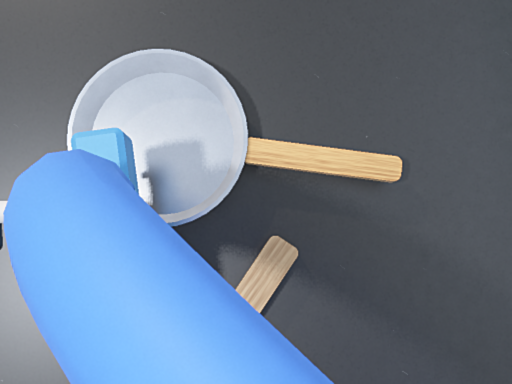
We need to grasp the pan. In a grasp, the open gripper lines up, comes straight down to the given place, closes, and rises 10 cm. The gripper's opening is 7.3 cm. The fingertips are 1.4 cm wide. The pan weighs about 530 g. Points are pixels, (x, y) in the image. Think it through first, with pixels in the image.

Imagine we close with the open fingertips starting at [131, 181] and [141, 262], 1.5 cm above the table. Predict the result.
Way in: clear.
The fingers overlap it by 2.5 cm from their tips.
Width at the pads: 1.5 cm
Once gripped, the pads press on it about 25° from head-on.
Weight: about 530 g
Center of mass: [172, 143], 7.6 cm horizontally from the middle of where it's gripped
That's more twist than the pads can resist.
Answer: It swings in the fingers, since they grip too far from its center of mass.
